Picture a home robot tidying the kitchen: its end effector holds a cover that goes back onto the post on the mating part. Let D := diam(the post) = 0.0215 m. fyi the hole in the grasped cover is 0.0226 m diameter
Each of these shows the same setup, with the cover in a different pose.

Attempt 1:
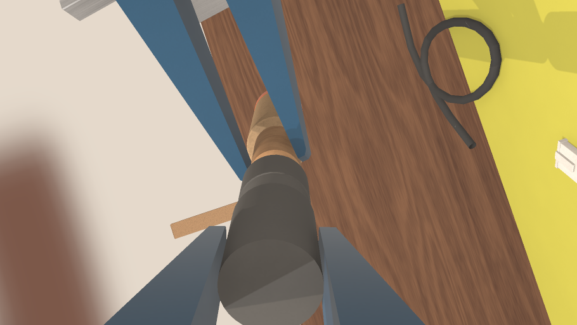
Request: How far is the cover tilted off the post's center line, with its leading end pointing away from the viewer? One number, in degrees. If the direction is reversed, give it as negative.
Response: 0.0

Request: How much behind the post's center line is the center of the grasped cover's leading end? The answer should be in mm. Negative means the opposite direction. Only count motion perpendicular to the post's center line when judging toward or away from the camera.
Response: 0.0

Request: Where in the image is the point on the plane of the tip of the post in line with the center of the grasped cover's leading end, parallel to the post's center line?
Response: (275, 176)

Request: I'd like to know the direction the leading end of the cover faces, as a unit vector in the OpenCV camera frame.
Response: [0.02, -0.31, 0.95]

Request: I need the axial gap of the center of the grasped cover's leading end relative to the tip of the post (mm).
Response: 10.2

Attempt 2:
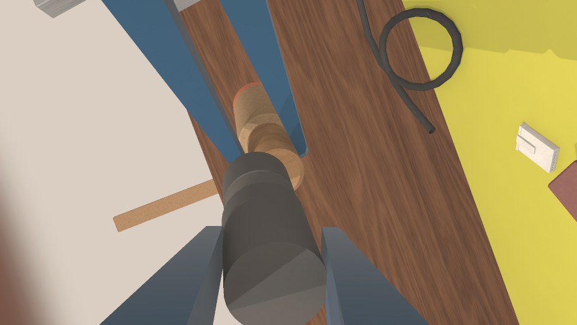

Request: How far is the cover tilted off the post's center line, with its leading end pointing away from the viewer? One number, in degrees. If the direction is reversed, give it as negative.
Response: 0.0

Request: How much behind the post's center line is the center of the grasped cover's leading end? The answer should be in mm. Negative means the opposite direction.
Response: -4.1

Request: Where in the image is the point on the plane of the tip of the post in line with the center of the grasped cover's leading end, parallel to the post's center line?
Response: (253, 171)

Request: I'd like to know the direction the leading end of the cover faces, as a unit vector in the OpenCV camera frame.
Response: [-0.11, -0.34, 0.94]

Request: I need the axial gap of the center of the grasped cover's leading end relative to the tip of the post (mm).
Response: 11.3
